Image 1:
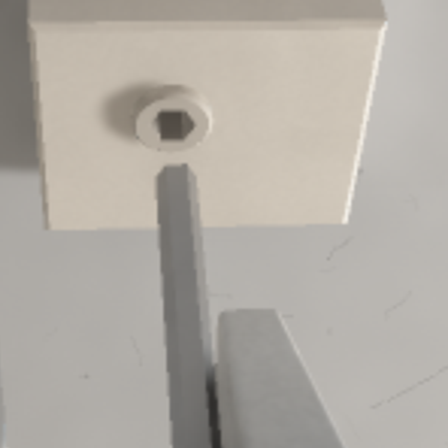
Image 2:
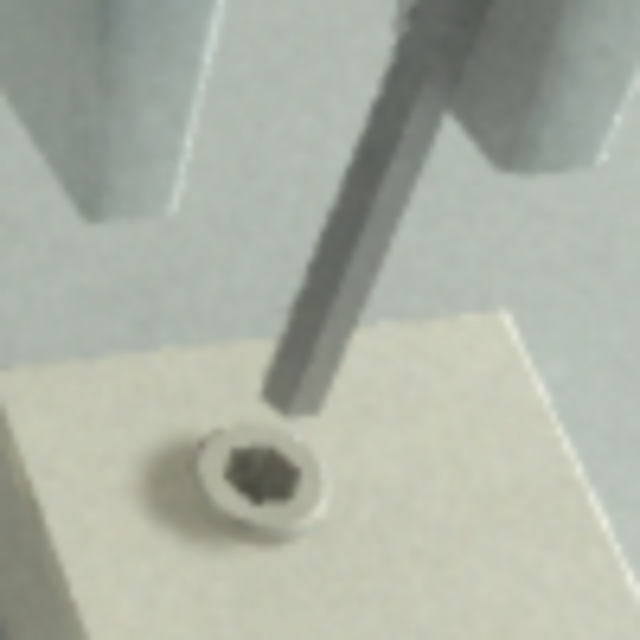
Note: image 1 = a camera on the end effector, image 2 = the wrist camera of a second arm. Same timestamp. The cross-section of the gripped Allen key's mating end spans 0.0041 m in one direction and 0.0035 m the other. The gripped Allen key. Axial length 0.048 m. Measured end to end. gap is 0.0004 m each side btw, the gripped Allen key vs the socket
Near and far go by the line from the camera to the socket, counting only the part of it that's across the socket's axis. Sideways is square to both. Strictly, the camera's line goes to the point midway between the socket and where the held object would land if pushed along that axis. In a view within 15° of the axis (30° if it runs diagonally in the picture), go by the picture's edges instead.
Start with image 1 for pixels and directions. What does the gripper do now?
It's lined up and straight, so guide it straight in.
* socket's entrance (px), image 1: (172, 125)
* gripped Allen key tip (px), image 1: (175, 175)
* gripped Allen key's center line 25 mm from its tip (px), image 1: (192, 384)
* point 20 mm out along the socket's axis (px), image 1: (184, 276)
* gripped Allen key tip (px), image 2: (291, 396)
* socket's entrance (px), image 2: (262, 474)
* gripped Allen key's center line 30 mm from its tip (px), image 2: (439, 33)
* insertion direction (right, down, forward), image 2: [-0.06, 0.59, 0.80]
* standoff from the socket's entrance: 7.3 mm
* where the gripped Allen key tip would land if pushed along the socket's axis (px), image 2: (259, 471)
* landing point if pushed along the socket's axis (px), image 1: (171, 124)
